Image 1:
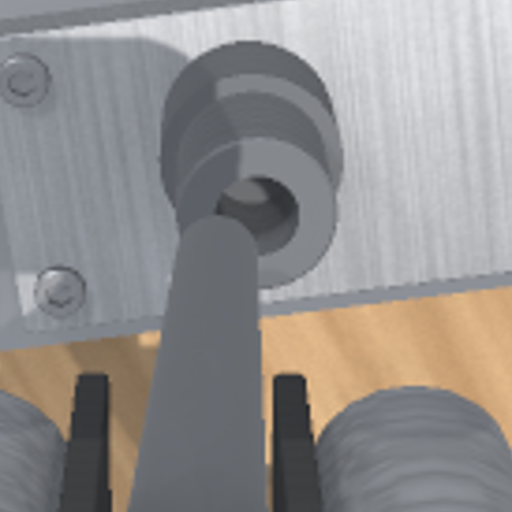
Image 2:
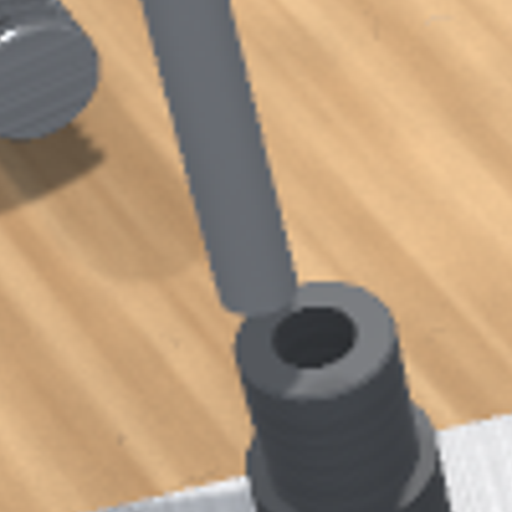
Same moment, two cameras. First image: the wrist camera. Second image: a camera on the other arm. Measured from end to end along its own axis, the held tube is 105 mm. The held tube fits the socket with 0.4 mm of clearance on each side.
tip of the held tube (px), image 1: [216, 255]
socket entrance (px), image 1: [257, 216]
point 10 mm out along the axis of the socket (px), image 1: [260, 249]
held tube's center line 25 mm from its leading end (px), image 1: [213, 308]
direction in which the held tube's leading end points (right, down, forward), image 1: [0.03, -0.18, 0.98]
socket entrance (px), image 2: [314, 337]
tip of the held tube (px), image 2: [258, 291]
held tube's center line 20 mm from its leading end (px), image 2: [217, 126]
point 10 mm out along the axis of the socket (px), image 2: [298, 269]
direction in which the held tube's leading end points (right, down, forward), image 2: [0.09, 0.73, 0.68]
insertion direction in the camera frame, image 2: [0.04, 0.61, 0.79]
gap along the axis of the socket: 8.7 mm
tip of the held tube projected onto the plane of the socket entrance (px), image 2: [273, 350]
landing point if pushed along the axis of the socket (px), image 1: [215, 226]
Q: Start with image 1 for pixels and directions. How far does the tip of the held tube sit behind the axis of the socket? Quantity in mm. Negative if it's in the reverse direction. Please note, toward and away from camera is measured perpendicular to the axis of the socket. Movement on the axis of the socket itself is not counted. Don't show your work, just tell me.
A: +0.8
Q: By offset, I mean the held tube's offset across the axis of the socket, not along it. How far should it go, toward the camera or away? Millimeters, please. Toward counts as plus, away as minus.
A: +0.8 mm
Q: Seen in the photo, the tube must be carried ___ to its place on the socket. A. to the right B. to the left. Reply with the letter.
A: A
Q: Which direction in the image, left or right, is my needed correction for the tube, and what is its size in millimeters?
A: Right, 4.4 mm
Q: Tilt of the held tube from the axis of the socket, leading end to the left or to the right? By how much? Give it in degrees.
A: right, 0.8°
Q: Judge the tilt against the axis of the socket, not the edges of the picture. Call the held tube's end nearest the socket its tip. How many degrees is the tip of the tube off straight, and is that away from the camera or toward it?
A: 9.7°, away from the camera
